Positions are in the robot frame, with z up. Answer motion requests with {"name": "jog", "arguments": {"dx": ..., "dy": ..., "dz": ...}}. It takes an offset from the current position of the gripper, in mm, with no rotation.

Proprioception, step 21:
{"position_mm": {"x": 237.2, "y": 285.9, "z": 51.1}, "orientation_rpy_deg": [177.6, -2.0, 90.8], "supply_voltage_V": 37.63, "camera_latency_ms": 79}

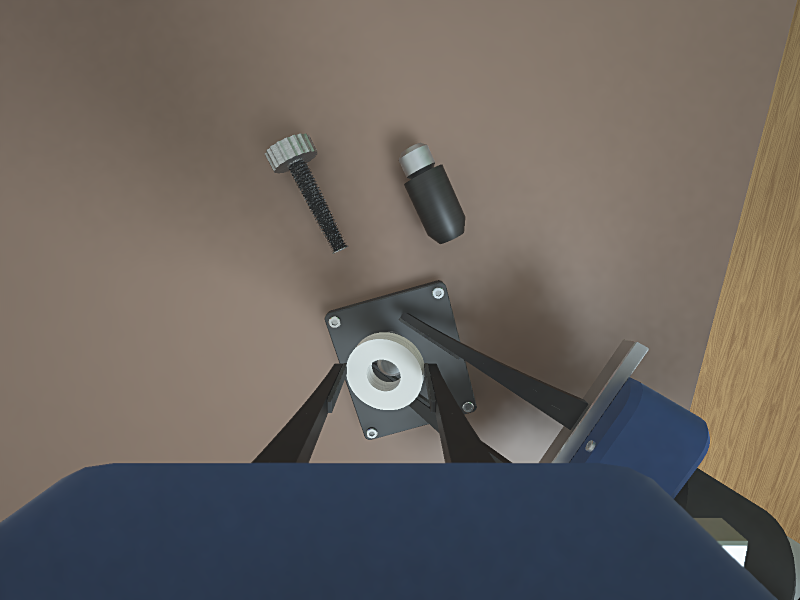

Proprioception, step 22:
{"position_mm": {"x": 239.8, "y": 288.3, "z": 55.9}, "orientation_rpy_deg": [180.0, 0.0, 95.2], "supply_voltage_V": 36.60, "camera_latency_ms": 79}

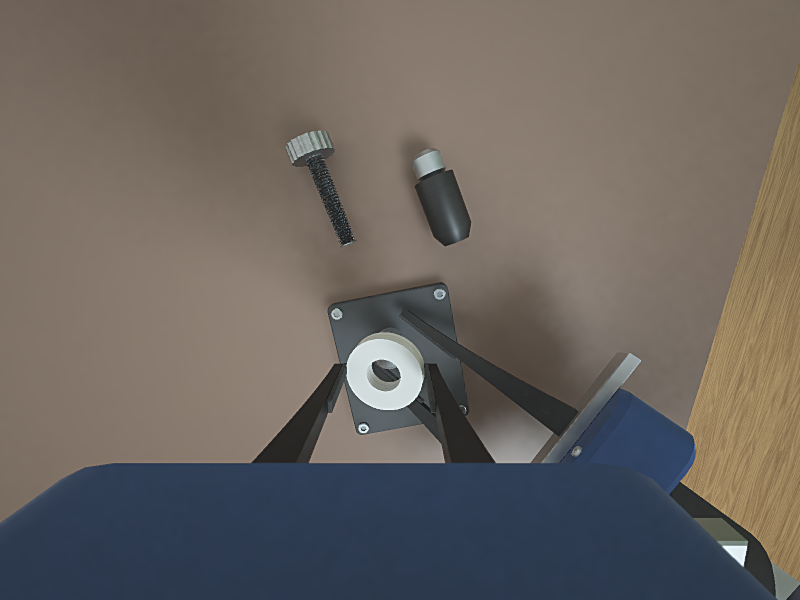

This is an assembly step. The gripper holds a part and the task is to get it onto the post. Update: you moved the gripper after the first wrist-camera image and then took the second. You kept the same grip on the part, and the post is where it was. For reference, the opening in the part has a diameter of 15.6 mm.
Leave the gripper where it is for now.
{"name": "jog", "arguments": {"dx": 0.0, "dy": 0.0, "dz": 0.0}}
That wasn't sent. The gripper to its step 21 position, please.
{"name": "jog", "arguments": {"dx": -2.6, "dy": -2.4, "dz": -4.8}}
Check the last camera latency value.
79 ms
